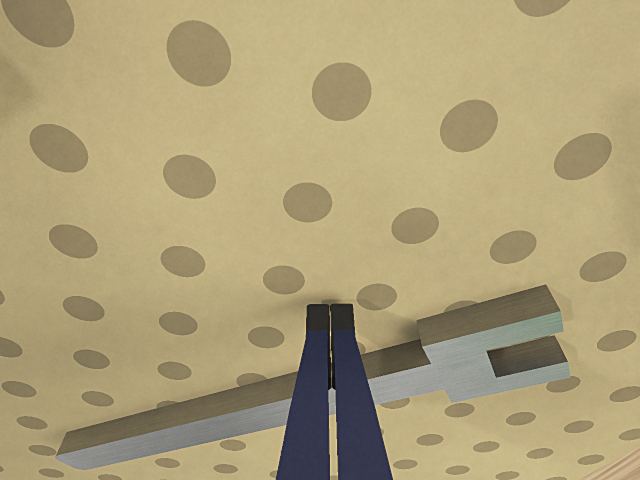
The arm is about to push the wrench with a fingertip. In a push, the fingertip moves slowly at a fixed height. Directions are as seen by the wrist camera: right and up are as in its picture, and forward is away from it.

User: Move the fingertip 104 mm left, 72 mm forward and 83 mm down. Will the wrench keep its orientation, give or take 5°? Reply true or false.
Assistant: false

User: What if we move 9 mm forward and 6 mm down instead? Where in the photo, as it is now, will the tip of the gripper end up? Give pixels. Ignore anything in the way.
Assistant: [329, 324]

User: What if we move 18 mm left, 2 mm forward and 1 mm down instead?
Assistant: [276, 313]
